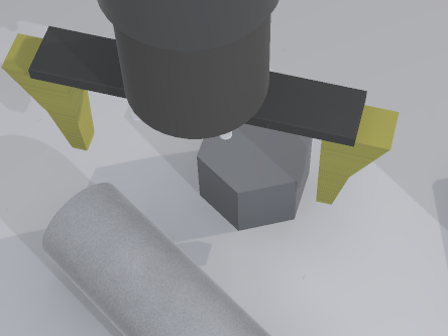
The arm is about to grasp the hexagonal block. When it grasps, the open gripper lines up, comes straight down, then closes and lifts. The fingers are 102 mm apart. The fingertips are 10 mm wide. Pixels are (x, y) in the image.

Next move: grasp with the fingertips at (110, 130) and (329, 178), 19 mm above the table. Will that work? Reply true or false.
true
